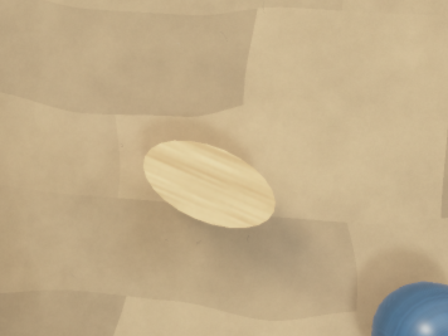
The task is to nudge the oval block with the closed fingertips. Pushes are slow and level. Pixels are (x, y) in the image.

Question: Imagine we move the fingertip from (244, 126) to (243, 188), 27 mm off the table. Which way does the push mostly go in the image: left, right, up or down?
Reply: down

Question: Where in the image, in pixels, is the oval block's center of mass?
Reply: (207, 183)

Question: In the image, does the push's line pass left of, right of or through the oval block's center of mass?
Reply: Right of it

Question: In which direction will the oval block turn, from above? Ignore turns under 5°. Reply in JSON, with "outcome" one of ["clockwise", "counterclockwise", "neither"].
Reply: {"outcome": "clockwise"}
